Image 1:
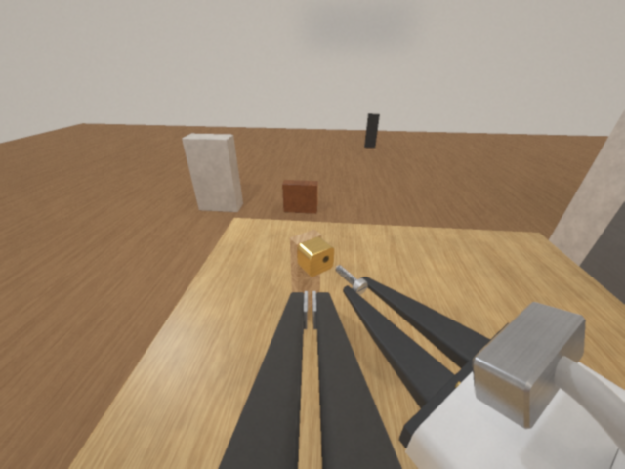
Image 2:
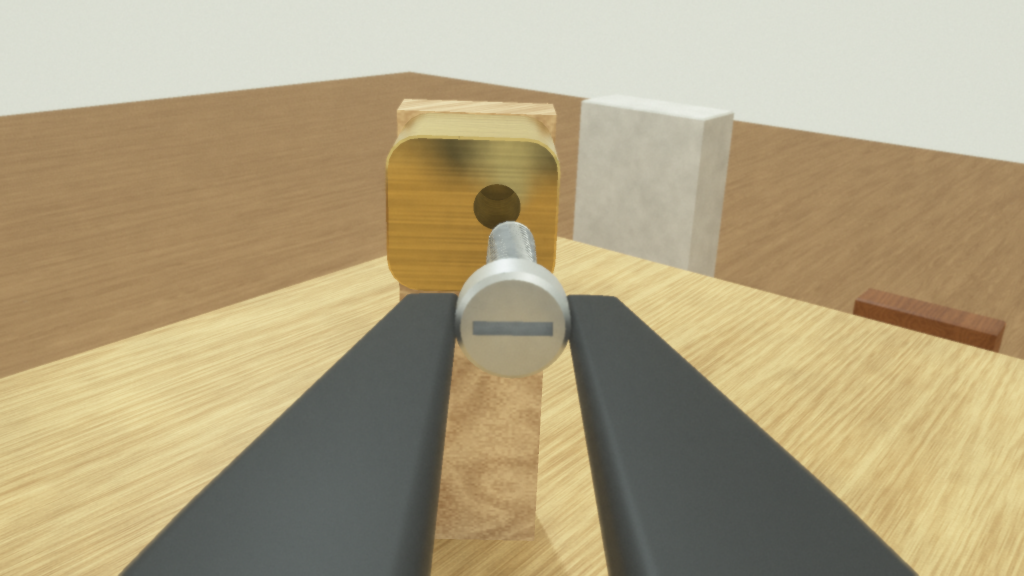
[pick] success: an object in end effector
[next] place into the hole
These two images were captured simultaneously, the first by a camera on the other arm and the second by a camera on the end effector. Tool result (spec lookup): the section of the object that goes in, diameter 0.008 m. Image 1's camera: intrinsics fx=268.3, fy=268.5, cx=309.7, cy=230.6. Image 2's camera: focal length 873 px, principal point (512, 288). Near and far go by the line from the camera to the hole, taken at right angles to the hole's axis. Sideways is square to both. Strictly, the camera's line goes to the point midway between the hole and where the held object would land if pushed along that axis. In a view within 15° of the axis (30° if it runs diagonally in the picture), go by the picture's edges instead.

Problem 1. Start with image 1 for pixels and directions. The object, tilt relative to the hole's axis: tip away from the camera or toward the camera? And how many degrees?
0 degrees
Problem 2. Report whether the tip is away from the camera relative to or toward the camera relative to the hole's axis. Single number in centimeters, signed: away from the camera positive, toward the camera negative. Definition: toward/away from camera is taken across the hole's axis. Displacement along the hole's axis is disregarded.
0.26
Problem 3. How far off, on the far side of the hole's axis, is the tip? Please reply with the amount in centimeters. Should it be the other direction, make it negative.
0.26
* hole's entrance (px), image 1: (325, 259)
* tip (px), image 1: (337, 268)
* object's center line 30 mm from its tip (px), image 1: (358, 285)
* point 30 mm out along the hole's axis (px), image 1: (344, 275)
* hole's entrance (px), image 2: (497, 207)
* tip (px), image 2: (511, 243)
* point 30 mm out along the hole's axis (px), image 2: (496, 260)
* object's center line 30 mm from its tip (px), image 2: (512, 312)
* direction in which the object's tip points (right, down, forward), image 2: [-0.01, -0.36, 0.93]
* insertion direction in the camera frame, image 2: [-0.01, -0.36, 0.93]
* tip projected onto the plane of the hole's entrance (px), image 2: (510, 214)
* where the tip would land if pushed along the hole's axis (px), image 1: (327, 259)
